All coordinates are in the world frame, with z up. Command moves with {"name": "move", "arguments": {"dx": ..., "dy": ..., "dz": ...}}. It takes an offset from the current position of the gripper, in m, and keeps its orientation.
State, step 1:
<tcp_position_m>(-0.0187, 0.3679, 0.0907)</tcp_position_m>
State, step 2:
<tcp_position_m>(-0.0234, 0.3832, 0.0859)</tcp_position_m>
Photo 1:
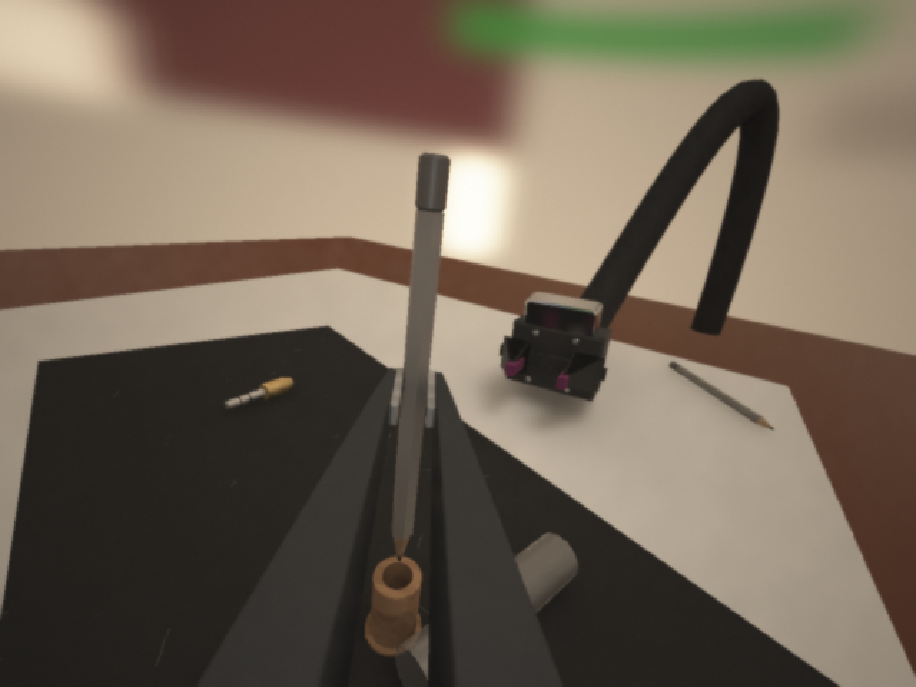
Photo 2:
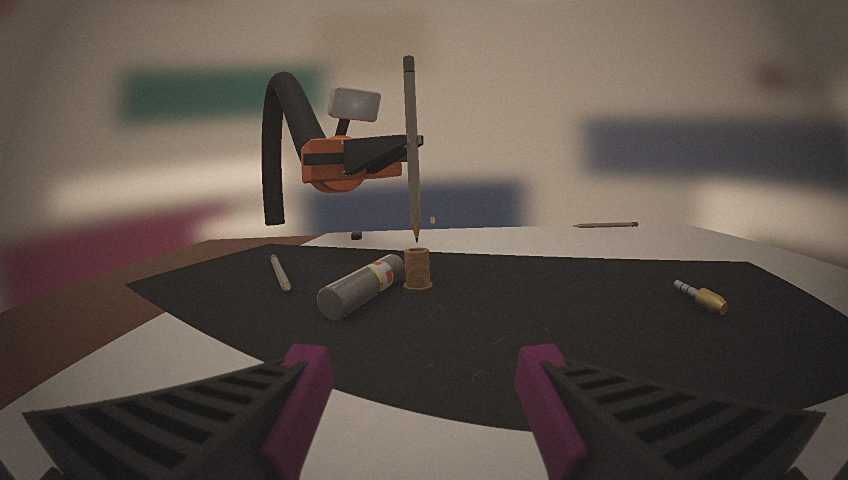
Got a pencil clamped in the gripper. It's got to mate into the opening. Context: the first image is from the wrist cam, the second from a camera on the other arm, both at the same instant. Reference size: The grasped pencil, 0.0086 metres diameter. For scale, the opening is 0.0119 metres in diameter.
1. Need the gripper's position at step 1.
(-0.0187, 0.3679, 0.0907)
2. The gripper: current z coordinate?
0.0859
